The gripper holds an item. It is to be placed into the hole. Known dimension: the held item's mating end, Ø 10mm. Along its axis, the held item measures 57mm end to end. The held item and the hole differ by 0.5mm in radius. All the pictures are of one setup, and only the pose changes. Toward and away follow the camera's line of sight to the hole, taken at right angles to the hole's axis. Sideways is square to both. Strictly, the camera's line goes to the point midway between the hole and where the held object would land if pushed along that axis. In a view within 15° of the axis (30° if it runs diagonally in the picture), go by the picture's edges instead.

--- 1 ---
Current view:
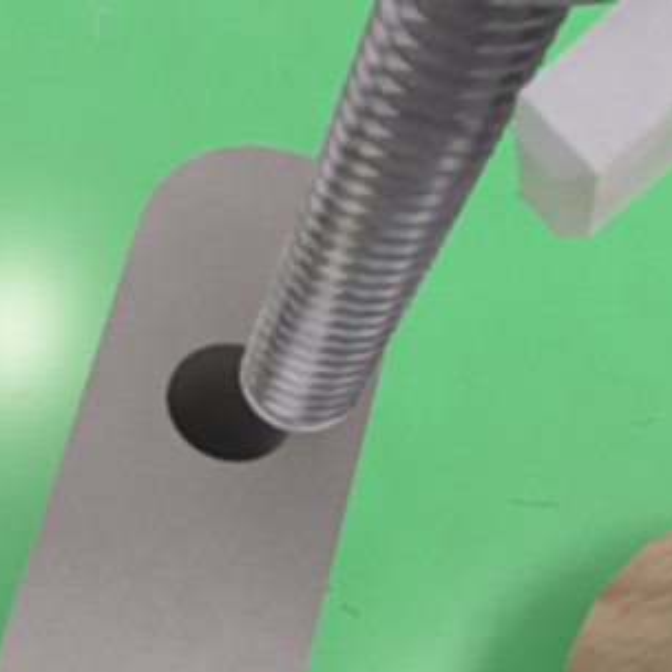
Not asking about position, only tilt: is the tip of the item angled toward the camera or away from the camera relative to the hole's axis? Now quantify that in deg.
1° toward

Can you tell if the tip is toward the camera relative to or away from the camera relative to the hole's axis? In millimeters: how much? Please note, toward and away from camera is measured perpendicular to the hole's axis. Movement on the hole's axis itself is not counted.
2.7 mm away

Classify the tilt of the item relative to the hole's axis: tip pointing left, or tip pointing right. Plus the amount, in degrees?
4° right
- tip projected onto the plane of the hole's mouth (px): (288, 399)

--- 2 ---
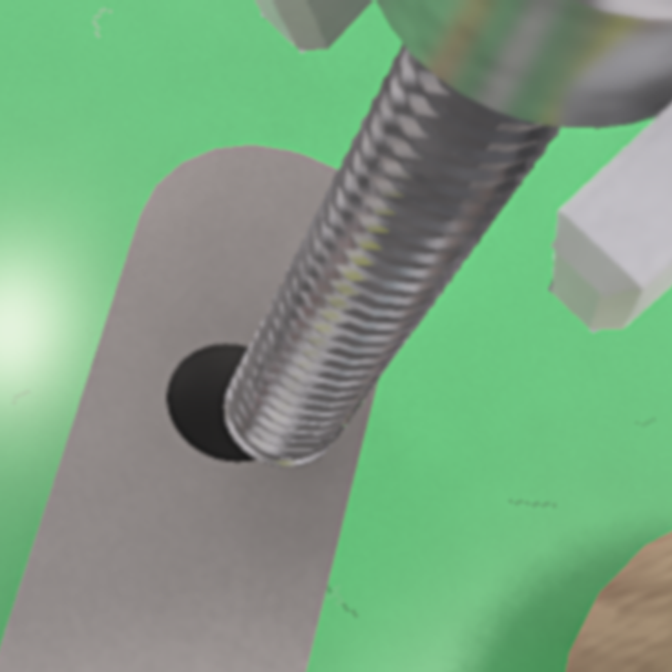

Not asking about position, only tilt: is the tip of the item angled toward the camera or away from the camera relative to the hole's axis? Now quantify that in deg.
0°

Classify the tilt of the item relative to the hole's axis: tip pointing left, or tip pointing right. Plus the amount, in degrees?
0°
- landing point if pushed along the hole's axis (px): (280, 415)

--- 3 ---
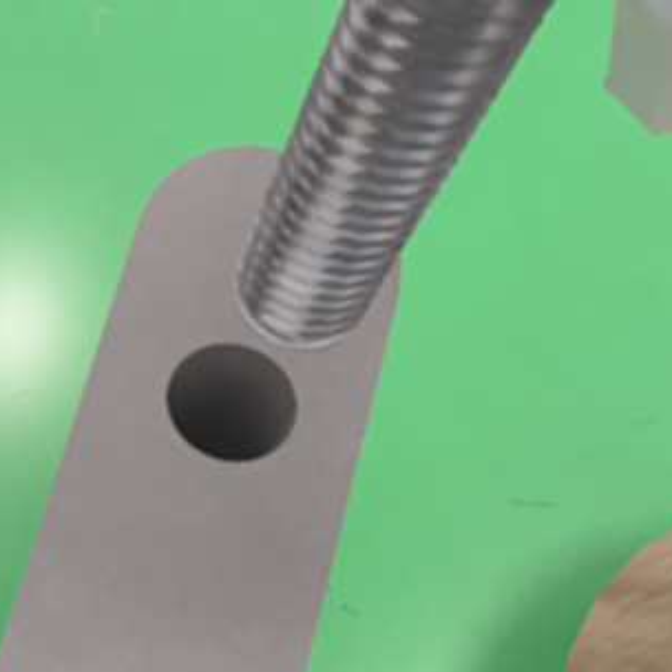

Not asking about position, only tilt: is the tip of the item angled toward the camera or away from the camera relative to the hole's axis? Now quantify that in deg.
1° away

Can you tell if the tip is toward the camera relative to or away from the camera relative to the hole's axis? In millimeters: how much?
1.6 mm away

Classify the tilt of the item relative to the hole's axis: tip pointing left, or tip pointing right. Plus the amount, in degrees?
1° right
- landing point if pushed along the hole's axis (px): (246, 390)

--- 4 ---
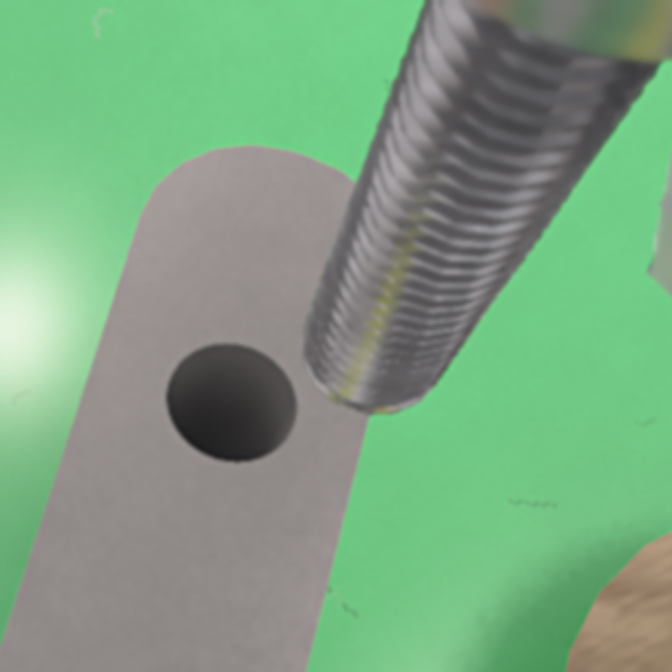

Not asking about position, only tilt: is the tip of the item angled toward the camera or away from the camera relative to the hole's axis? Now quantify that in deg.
11° away

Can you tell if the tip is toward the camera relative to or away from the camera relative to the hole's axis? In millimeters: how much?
3.1 mm toward

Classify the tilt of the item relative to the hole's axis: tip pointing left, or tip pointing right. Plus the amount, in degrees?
3° right
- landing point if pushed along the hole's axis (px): (288, 472)
